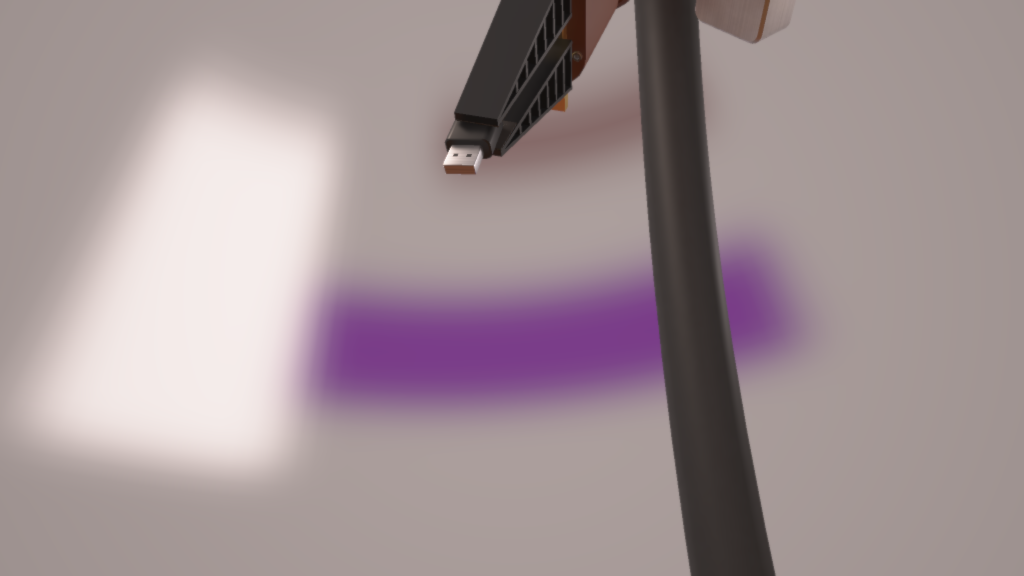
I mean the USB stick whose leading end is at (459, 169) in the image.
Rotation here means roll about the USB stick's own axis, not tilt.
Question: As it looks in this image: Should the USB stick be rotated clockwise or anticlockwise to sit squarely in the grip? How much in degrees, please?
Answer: clockwise, 4 deg
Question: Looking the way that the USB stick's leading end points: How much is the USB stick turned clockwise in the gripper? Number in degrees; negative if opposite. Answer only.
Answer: 4
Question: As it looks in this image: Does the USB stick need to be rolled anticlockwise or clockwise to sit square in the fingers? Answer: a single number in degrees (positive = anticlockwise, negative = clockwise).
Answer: -4
